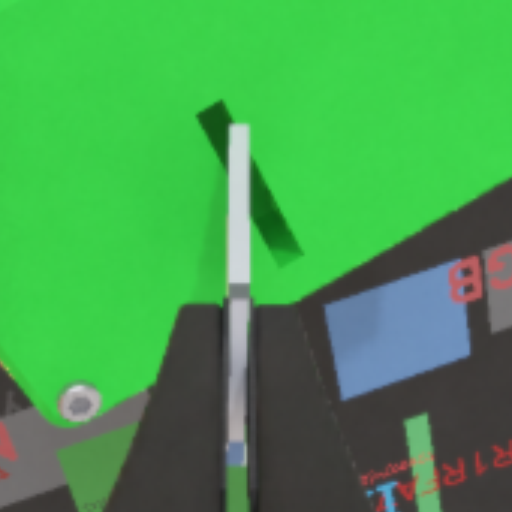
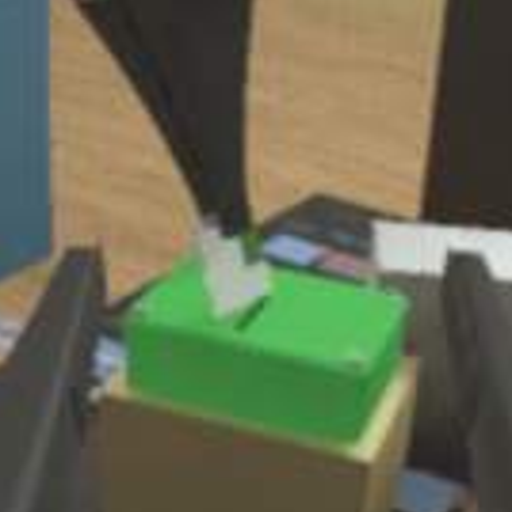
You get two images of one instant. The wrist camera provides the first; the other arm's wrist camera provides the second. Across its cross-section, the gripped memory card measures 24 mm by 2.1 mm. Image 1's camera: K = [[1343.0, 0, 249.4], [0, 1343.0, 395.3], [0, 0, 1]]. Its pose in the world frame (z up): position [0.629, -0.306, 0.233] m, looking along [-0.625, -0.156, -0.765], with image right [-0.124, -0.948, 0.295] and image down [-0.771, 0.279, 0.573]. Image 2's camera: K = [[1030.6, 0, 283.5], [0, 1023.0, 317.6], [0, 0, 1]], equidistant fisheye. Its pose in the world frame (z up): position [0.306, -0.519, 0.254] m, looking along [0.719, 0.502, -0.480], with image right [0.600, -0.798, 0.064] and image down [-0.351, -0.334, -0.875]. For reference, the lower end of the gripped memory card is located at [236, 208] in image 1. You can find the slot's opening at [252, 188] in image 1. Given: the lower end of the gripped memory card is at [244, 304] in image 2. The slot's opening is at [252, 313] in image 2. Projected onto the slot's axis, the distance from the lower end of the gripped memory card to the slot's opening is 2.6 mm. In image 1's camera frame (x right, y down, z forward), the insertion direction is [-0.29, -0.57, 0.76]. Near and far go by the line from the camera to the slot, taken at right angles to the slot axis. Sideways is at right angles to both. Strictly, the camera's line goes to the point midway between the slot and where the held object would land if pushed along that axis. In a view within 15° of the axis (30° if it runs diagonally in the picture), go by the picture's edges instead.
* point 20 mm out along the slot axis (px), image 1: [304, 269]
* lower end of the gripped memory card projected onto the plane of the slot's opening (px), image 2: [244, 311]
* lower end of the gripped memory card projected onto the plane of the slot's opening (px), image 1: [230, 199]
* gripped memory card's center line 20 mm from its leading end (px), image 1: [237, 314]
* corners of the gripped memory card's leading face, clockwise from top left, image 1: [229, 124], [247, 124], [243, 285], [226, 285]

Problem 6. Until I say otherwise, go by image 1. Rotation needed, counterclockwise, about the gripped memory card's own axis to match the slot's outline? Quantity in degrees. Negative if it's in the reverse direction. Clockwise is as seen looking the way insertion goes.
25

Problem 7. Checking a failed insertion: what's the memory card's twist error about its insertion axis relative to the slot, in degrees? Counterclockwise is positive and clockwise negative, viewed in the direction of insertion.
-25°
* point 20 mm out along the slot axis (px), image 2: [255, 259]
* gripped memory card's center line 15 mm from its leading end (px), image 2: [233, 262]

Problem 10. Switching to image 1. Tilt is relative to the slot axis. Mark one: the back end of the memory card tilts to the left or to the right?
left

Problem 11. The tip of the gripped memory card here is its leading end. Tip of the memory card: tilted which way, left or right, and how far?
18° to the right

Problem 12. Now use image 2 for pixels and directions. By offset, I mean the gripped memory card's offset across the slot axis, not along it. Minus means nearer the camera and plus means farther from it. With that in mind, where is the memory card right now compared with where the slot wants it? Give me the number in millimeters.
+1.2 mm

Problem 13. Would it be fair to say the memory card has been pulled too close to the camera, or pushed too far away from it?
pushed
